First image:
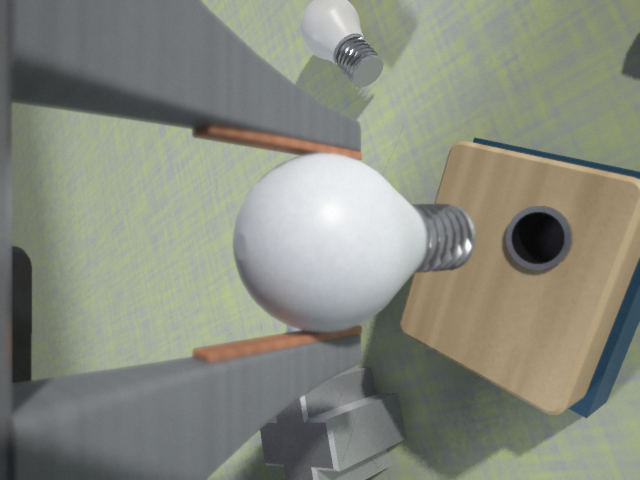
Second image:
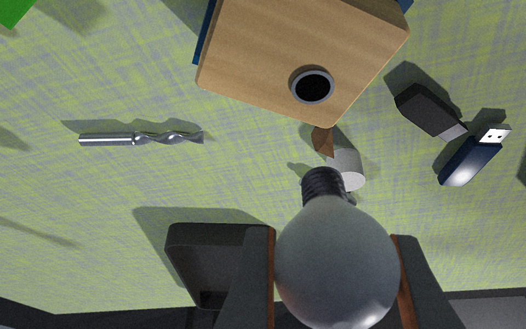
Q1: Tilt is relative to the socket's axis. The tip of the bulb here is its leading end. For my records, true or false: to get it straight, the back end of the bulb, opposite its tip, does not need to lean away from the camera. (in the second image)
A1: False
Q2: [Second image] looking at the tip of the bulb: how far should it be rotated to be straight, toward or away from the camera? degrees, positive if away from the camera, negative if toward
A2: -14.4°
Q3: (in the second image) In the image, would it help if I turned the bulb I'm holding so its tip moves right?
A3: Yes
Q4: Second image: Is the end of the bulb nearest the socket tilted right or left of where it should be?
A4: left
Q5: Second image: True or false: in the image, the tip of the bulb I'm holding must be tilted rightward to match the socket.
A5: True
